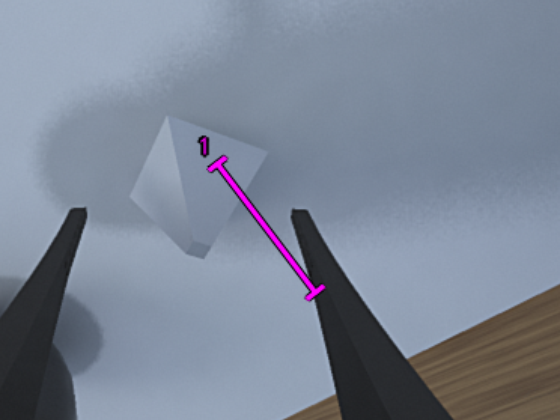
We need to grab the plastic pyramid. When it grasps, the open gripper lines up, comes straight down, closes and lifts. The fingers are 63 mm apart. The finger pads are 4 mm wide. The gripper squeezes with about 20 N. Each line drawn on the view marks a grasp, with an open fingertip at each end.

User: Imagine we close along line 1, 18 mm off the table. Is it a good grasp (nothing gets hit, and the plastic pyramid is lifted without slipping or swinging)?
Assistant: No.
